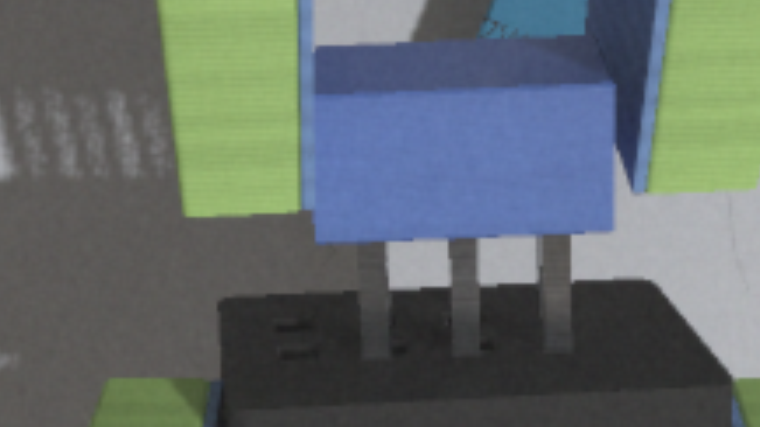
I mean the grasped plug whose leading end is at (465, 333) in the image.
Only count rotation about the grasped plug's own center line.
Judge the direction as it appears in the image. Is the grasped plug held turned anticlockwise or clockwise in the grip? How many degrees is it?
clockwise, 7 degrees

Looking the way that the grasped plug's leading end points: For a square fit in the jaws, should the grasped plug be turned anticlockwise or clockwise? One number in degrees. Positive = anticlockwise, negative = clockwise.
7
